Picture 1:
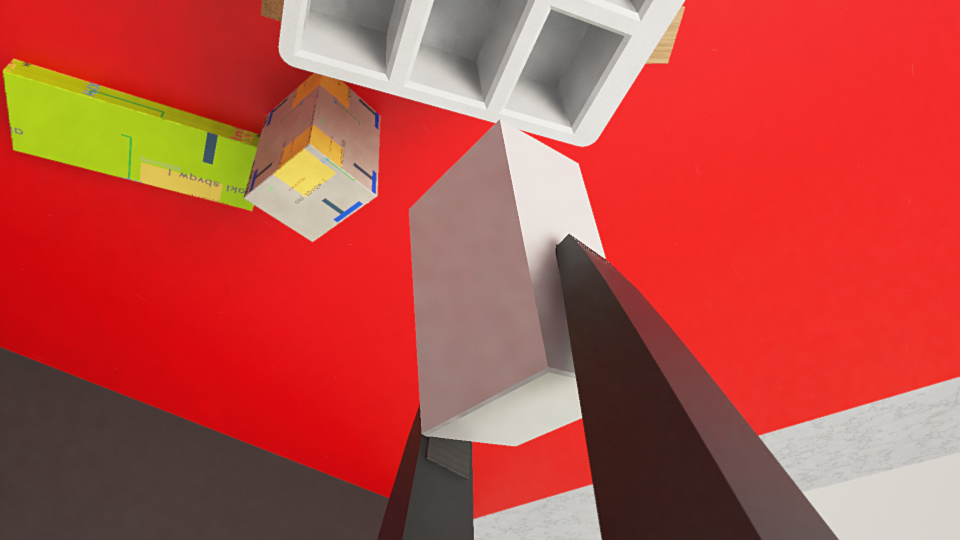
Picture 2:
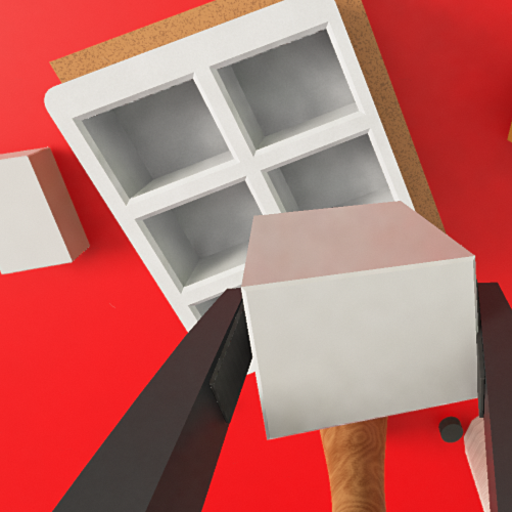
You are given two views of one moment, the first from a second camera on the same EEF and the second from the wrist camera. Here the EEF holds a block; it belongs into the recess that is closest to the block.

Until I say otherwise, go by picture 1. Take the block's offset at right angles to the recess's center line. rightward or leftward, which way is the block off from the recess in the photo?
rightward

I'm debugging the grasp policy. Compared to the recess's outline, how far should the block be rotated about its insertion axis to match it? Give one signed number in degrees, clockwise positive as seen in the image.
-17.3°

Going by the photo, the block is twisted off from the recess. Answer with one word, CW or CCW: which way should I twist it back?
CCW

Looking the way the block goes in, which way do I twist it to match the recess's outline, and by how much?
Counterclockwise, 17.3°

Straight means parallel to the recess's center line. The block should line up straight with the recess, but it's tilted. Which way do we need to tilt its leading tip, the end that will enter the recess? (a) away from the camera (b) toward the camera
a

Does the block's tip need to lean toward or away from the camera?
It needs to lean away from the camera.

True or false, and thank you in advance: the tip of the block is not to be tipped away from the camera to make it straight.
False
